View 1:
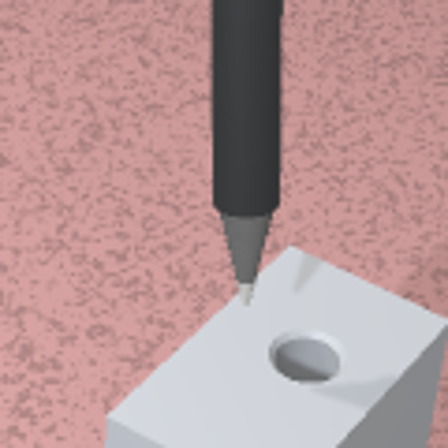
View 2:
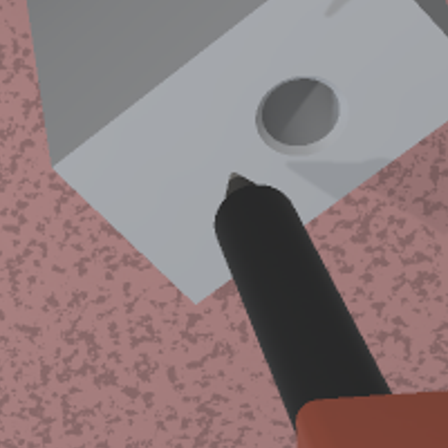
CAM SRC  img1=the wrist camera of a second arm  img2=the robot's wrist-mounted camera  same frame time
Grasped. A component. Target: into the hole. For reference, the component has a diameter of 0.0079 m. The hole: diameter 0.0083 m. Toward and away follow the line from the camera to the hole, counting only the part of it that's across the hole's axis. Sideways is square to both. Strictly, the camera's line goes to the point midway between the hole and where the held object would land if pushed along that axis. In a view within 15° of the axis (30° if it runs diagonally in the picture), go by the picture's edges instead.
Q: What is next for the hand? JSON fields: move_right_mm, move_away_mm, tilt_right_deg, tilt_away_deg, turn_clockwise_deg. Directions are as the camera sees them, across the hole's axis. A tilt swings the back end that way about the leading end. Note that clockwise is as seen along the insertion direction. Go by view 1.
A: {"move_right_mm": 8.1, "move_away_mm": 3.6, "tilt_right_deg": 5, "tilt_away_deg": -12, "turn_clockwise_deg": 0}
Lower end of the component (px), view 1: (246, 304)
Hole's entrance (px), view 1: (307, 355)
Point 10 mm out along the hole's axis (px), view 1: (315, 294)
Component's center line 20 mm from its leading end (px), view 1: (246, 150)
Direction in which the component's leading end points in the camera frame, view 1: [-0.02, 0.89, 0.46]
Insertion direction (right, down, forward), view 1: [-0.10, 0.77, 0.63]
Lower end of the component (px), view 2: (233, 176)
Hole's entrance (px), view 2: (302, 116)
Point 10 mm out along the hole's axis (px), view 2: (321, 166)
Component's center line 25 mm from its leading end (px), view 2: (277, 270)
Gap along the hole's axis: 1.0 cm
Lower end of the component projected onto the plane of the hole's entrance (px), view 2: (218, 123)
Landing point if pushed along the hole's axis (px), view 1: (239, 368)
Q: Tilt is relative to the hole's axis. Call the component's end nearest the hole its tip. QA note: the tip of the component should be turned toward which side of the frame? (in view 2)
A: Right
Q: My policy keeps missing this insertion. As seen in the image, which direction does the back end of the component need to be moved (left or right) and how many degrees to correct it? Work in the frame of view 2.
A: Left, 3.4 degrees
